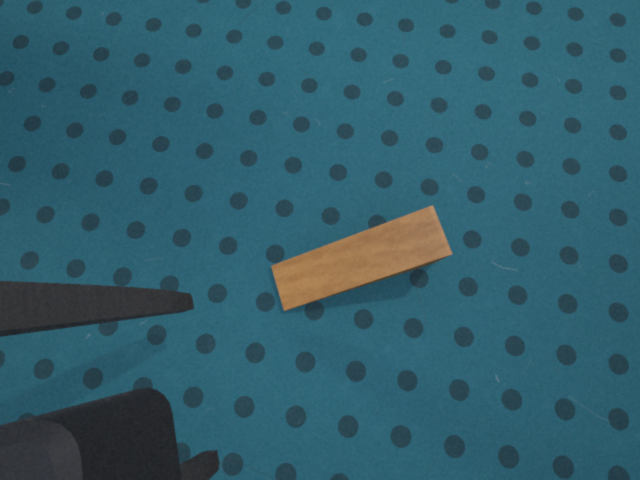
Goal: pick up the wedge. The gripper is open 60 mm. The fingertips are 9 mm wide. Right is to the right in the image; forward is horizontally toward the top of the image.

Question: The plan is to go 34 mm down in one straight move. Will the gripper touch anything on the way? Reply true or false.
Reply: true
